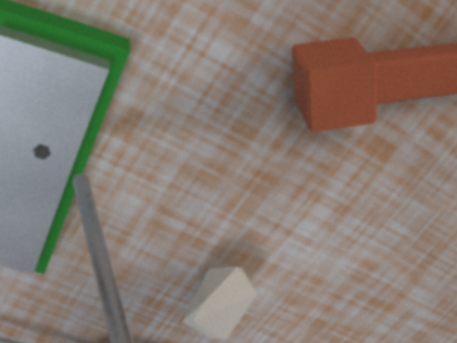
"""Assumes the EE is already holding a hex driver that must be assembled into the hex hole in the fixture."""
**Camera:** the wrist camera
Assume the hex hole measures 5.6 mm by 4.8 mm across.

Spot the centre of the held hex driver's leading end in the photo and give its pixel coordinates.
(80, 179)
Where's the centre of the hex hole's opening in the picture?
(41, 151)
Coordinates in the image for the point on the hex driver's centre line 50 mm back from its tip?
(112, 305)
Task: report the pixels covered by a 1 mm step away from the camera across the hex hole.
2.9
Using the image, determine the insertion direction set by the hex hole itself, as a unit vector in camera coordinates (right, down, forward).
[-0.05, -0.56, 0.82]
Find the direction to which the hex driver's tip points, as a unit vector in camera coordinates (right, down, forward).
[-0.23, -0.60, 0.76]
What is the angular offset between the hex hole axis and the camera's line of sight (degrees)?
31°
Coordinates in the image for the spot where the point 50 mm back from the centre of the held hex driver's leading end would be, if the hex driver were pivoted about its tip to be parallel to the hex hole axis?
(70, 299)
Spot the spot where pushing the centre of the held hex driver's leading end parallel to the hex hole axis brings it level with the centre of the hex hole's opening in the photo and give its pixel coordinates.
(81, 164)
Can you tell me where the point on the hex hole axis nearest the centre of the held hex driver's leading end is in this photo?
(38, 166)
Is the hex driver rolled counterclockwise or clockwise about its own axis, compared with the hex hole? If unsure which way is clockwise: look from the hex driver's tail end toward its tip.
Clockwise
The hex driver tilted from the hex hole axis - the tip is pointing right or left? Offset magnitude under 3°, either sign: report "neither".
Left
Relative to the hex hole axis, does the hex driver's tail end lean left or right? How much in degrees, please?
Right, 11°
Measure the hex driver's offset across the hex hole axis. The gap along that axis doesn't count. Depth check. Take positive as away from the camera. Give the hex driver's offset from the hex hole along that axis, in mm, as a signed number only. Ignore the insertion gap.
+2
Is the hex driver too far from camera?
Yes
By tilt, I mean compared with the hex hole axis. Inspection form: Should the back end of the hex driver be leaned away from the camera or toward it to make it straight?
The back end should be leaned 2° toward the camera.
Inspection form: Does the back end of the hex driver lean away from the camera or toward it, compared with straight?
The back end leans 2° away from the camera.
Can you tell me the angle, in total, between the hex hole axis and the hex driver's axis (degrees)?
11°
